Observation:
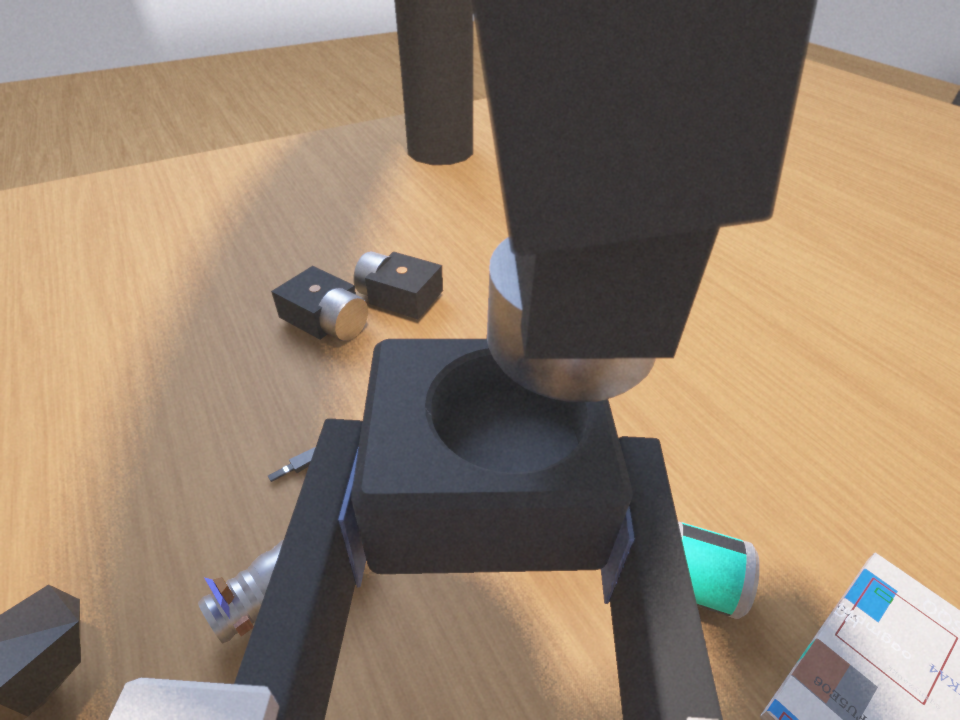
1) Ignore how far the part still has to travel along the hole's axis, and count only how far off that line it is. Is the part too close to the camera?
No.

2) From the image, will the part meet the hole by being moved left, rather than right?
Yes
